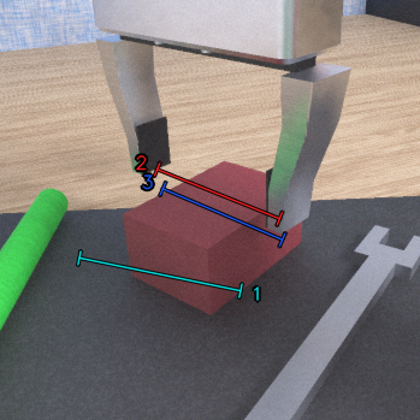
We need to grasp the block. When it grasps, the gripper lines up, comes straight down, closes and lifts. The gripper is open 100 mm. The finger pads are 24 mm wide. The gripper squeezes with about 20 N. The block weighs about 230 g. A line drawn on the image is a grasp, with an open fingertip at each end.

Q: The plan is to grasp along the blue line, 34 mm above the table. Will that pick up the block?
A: Yes
